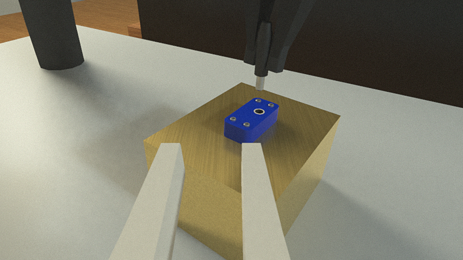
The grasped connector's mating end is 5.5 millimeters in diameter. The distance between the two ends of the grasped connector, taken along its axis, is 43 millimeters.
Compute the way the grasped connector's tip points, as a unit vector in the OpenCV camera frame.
[-0.05, 0.82, 0.57]
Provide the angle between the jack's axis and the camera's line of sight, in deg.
60
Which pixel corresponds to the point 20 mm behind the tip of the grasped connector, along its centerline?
(262, 60)
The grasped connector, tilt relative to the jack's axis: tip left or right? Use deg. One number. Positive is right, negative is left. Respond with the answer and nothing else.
0
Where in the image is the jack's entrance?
(259, 111)
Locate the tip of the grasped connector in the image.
(259, 89)
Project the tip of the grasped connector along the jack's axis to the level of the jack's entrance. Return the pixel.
(256, 113)
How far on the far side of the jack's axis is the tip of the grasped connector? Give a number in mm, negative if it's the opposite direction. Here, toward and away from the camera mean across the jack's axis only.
-2.8
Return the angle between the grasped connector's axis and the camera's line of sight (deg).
64
